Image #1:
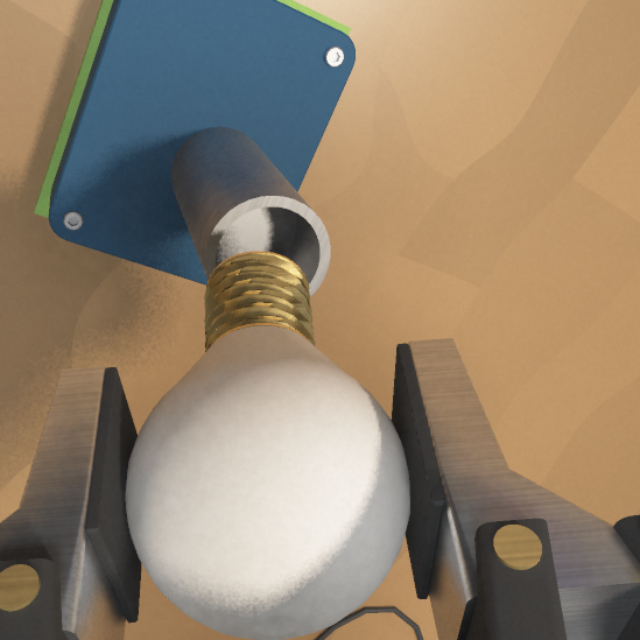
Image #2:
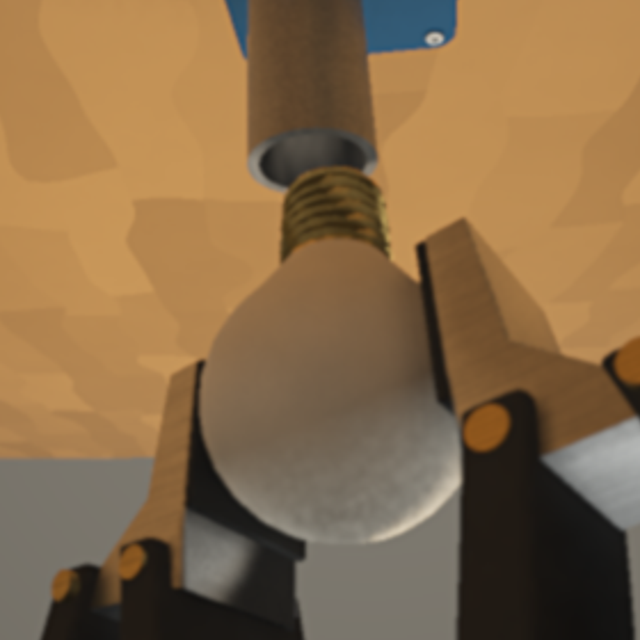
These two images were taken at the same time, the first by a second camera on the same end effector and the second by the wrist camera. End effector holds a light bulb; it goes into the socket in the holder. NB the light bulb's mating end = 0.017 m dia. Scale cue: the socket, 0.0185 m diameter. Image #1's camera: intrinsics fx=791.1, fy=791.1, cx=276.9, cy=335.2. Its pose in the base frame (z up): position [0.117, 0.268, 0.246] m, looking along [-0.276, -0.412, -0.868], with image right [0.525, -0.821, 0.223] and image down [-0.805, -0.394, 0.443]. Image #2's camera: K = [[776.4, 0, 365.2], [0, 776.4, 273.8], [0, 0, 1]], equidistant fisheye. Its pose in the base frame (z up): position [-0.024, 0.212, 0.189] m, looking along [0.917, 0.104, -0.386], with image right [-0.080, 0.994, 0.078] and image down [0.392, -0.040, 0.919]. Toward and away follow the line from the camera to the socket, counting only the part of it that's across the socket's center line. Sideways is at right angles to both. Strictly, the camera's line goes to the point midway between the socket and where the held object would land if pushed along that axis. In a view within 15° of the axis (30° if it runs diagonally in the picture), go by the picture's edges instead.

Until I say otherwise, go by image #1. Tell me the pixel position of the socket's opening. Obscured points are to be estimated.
(268, 258)
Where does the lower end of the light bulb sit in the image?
(256, 288)
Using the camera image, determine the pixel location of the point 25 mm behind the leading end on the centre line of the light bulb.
(263, 408)
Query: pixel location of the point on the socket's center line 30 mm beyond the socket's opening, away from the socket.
(314, 335)
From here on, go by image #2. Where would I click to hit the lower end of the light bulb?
(333, 204)
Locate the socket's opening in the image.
(312, 163)
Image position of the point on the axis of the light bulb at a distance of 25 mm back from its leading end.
(338, 323)
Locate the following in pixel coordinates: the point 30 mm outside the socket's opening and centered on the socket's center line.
(322, 331)
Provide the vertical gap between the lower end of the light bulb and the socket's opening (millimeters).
9.6
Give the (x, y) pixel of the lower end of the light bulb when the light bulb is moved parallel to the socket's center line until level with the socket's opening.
(330, 153)
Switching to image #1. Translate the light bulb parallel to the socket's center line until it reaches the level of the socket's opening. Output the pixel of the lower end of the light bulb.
(245, 266)
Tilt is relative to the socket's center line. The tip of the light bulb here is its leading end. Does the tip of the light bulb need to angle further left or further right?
Further left
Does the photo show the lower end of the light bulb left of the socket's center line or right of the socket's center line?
left
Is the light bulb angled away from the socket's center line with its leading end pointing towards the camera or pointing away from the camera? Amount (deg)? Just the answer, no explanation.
13.5° towards
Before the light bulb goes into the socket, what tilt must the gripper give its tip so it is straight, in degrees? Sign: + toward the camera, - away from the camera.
-13.5°
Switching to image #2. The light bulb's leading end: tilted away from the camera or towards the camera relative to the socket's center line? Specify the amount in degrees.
21.1° away
